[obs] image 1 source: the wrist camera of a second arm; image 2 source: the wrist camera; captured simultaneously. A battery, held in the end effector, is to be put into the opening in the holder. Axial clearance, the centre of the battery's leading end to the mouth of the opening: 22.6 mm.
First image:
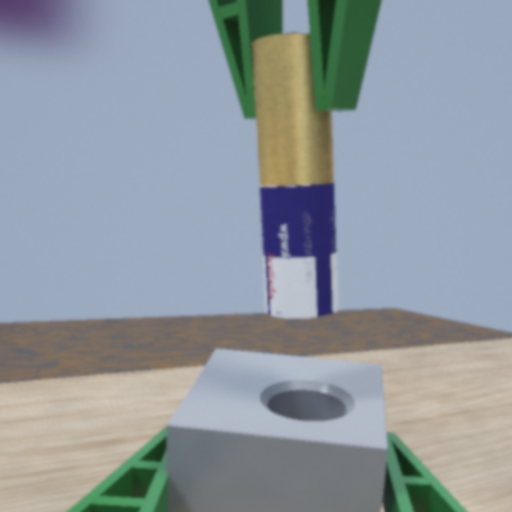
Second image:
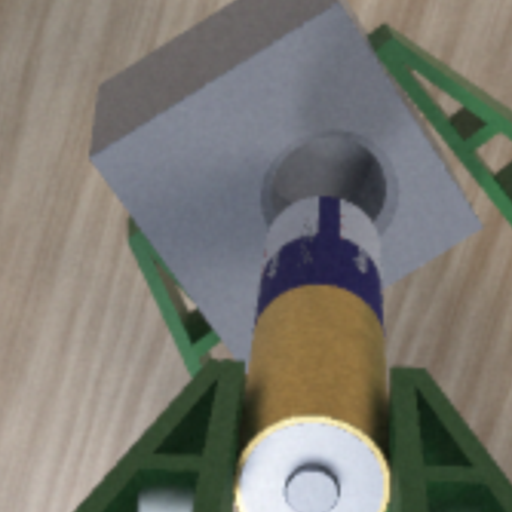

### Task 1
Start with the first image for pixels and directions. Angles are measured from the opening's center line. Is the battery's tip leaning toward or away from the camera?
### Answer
It's leaning toward the camera.
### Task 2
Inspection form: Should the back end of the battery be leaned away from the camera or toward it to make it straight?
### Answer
The back end should be leaned 5° toward the camera.
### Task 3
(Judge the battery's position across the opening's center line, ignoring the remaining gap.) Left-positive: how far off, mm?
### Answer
2.8 mm
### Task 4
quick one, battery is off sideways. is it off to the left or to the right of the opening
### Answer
to the left
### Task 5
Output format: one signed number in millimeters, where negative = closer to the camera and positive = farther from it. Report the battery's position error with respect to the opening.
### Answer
2.7
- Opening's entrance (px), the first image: (307, 399)
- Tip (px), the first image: (302, 311)
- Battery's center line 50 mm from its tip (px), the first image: (293, 106)
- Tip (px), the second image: (322, 248)
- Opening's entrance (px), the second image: (330, 195)
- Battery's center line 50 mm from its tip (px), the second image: (315, 417)
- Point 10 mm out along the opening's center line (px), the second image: (337, 218)
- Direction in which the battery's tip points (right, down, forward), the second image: [0.00, -0.25, 0.97]
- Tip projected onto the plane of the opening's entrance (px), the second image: (308, 193)
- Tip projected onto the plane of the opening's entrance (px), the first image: (296, 394)
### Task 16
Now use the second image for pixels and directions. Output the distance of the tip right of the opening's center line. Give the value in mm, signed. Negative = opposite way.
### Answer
-3.6
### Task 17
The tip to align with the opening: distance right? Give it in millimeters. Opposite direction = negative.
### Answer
3.6
